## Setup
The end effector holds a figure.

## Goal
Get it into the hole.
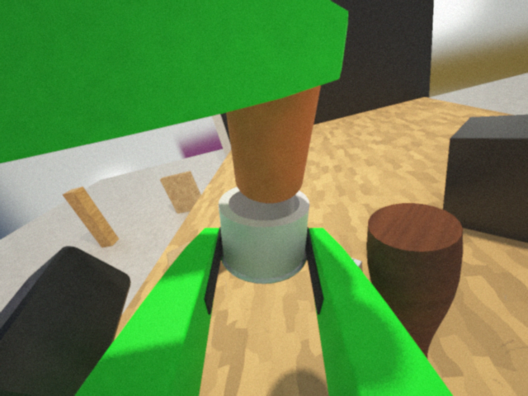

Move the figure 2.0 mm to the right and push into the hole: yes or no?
No. That move goes the wrong way. Swing the figure's back end 21.8° further from the camera, pivoting on its leading end. Move the figure 2.0 mm to the left. Then push it straight in.
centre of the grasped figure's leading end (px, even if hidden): (268, 177)
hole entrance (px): (264, 201)
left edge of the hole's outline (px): (228, 200)
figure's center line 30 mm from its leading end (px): (270, 109)
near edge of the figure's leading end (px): (269, 203)
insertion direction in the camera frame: [0.00, 0.88, 0.47]
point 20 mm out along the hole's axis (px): (264, 155)
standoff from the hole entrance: 10.6 mm
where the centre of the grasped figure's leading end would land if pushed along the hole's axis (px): (268, 200)
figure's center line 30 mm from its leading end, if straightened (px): (269, 98)
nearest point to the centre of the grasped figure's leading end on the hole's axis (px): (264, 178)
